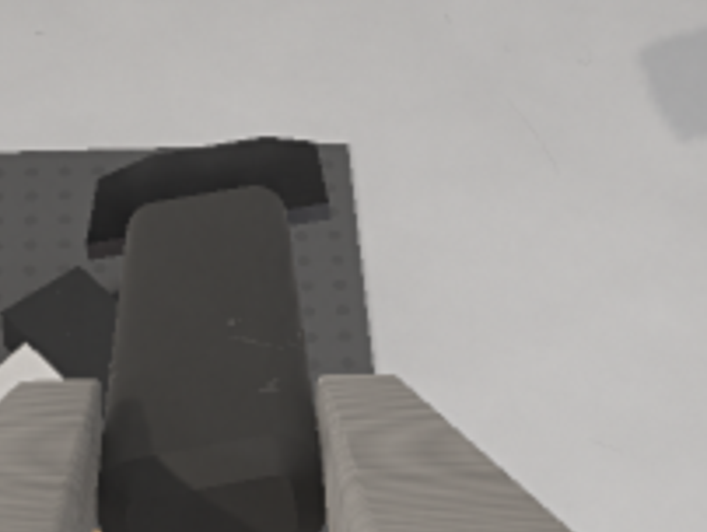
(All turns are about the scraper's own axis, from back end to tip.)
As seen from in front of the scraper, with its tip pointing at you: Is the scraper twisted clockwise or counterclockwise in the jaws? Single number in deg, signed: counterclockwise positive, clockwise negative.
-9.7
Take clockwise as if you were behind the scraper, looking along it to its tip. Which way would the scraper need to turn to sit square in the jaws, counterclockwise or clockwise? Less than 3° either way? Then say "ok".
Clockwise
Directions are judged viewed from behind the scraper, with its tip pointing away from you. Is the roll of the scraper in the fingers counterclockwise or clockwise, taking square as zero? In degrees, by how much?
Counterclockwise, 9.7°
